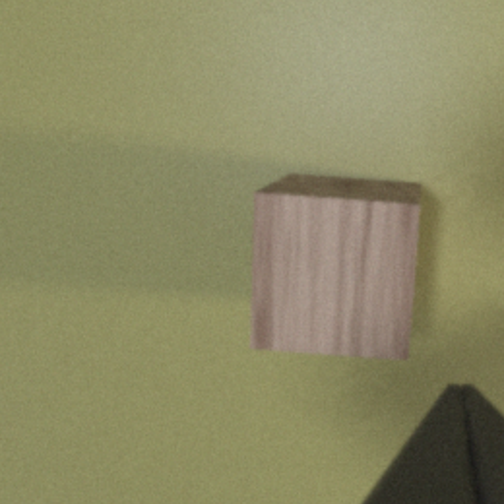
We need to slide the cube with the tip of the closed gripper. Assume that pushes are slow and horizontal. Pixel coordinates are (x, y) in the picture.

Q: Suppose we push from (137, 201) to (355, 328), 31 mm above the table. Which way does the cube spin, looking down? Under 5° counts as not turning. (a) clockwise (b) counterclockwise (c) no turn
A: b
